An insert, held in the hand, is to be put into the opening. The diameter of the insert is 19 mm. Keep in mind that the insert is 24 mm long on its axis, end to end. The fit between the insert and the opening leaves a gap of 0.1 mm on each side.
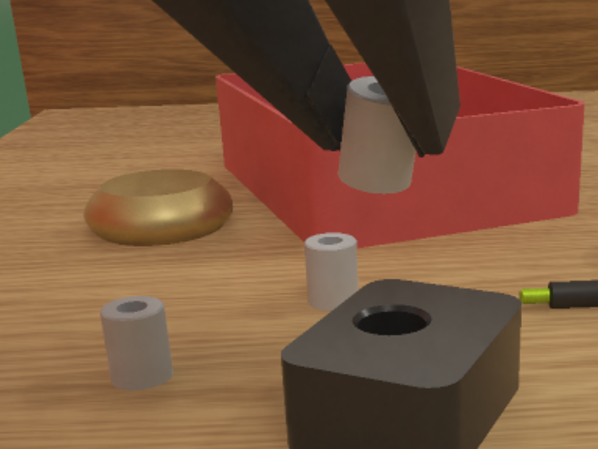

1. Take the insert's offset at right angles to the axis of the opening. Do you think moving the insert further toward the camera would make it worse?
Yes
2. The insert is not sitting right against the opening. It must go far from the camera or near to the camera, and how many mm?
Far from the camera, by 3 mm.
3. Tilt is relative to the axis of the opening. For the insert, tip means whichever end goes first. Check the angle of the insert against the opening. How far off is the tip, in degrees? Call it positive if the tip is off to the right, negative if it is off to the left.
-9°
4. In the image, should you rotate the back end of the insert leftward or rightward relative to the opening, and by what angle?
Leftward, 9°
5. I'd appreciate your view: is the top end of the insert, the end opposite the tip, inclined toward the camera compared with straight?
Yes
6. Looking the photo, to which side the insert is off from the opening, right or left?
Left
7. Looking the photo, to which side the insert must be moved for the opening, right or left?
Right
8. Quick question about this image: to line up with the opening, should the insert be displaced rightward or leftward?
It should be displaced rightward.
